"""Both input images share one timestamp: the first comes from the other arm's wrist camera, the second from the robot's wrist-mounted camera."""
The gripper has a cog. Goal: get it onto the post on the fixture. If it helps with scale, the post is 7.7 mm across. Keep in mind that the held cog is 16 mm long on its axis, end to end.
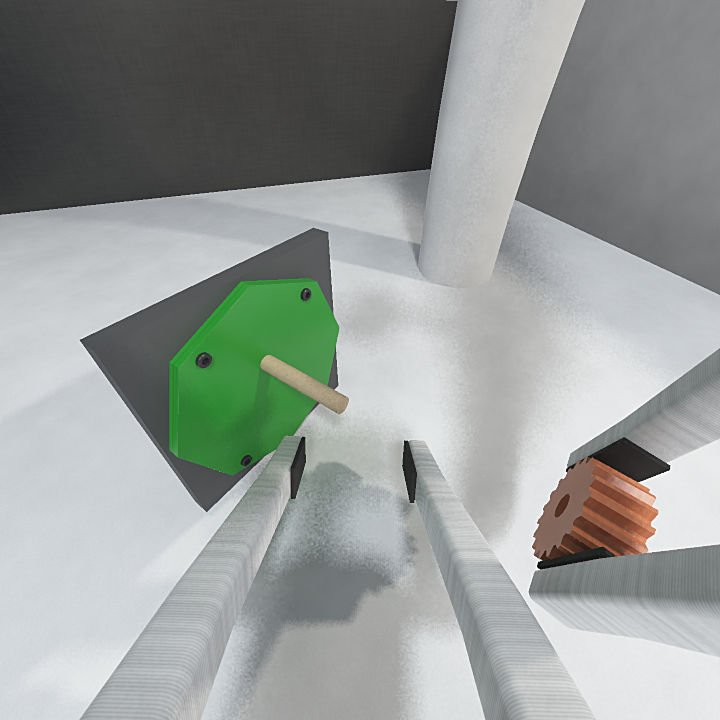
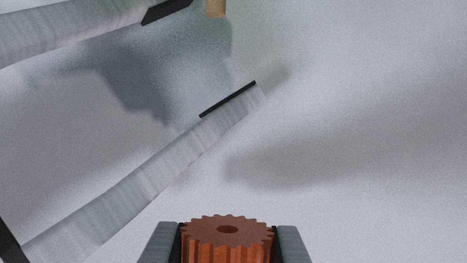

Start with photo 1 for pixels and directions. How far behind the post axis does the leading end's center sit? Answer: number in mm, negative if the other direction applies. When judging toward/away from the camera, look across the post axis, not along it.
5

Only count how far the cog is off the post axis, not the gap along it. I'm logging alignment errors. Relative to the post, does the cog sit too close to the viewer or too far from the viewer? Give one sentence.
It sits too far from the viewer.

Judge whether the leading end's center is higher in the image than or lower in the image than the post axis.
Higher

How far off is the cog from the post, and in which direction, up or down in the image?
6 mm up

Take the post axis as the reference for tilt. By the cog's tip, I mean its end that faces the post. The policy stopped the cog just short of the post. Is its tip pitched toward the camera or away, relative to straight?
Its tip is pitched toward the camera.
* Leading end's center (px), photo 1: [562, 505]
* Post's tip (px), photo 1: [343, 405]
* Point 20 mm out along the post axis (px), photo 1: [385, 429]
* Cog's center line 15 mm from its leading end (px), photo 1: [613, 536]
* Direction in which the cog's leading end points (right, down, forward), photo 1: [-0.81, -0.47, 0.36]
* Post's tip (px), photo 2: [215, 14]
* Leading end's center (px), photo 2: [227, 229]
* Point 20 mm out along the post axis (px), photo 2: [213, 68]
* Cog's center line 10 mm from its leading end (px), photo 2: [226, 254]
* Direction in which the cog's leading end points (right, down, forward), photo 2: [0.05, -0.99, -0.12]
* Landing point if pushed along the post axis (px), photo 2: [235, 16]
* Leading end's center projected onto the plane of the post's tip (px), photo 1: [354, 394]

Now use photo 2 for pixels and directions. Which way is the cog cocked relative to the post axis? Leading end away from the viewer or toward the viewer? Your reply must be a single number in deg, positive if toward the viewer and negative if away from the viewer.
6.3
